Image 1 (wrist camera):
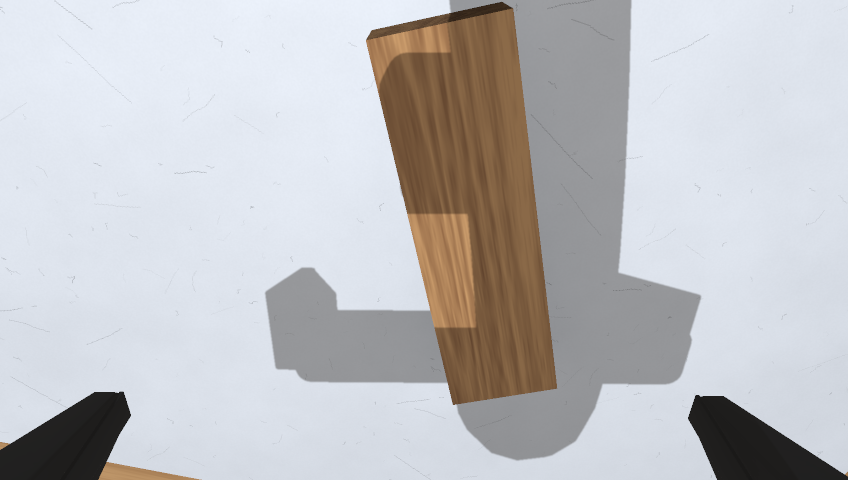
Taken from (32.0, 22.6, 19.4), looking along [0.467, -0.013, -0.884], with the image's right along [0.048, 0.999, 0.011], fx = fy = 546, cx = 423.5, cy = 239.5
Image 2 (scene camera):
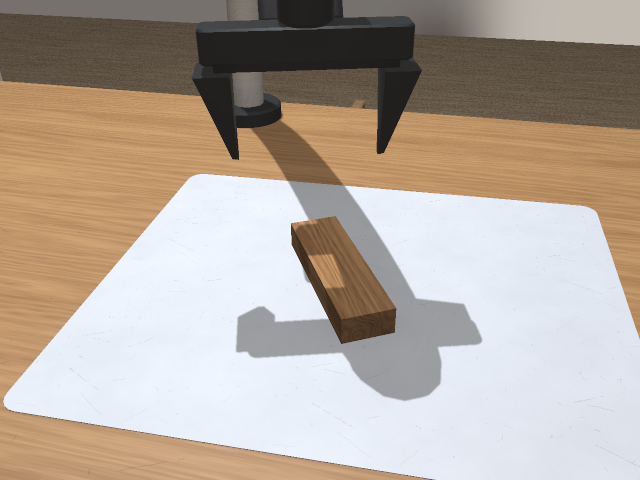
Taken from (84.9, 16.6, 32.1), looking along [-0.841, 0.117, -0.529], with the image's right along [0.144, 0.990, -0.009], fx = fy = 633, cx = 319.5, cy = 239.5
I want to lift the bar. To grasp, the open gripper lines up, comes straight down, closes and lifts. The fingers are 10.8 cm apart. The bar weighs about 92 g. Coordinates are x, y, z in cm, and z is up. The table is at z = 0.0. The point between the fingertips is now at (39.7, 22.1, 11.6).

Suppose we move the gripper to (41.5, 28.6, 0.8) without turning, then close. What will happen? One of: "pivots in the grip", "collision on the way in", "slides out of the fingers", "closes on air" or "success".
collision on the way in
